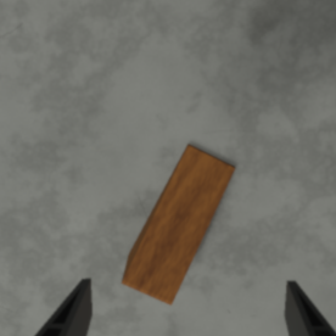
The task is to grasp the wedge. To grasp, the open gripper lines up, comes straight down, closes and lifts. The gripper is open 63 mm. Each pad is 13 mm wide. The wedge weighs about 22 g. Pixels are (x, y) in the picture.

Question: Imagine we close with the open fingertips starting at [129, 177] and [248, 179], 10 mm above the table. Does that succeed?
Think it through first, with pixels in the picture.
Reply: Way in: clear.
The fingers overlap it by 3 mm from their tips.
They meet a corner or a slope.
That's too steep for friction to hold.
Answer: No.
